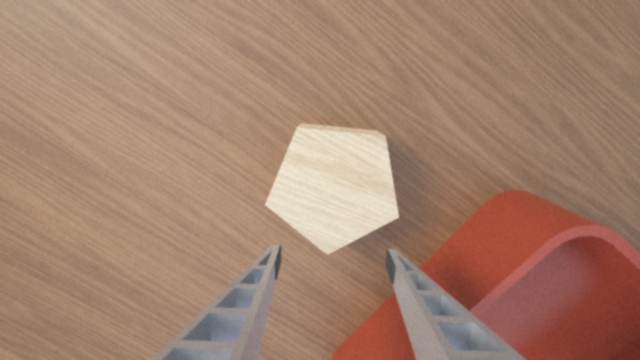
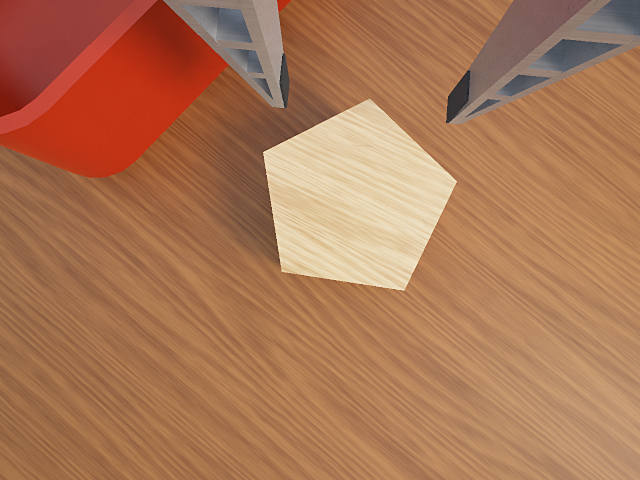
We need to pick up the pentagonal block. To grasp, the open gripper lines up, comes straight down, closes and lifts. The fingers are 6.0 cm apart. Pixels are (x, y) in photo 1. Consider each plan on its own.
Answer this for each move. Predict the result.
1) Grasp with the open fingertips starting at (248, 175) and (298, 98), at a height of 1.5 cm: The fingers miss it, and close on air.
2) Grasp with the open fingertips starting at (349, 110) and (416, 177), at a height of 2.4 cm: It slips out as the fingers close.
